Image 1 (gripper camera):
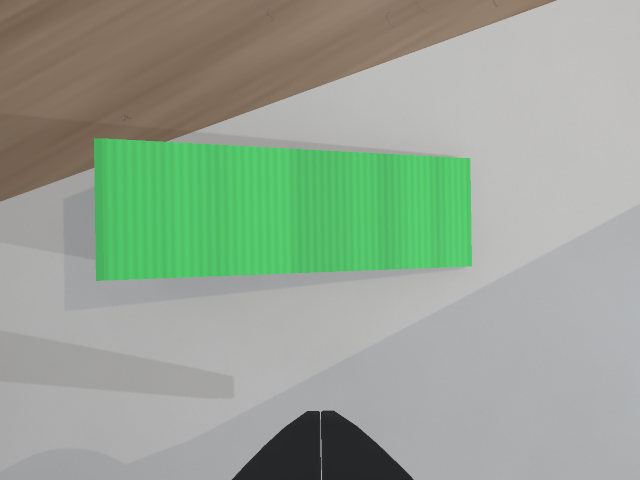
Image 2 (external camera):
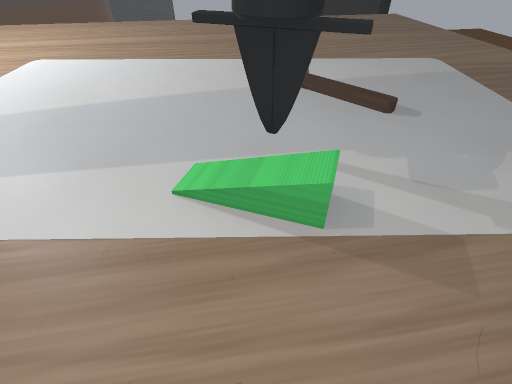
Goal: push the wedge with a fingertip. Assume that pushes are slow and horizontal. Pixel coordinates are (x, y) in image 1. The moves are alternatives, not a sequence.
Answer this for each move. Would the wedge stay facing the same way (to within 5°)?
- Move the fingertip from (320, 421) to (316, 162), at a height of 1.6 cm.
No
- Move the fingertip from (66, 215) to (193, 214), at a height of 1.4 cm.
Yes
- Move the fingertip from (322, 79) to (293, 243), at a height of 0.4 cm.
No
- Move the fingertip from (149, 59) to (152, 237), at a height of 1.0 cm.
No
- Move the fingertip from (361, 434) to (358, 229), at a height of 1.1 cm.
No
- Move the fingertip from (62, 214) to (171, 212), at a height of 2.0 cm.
Yes
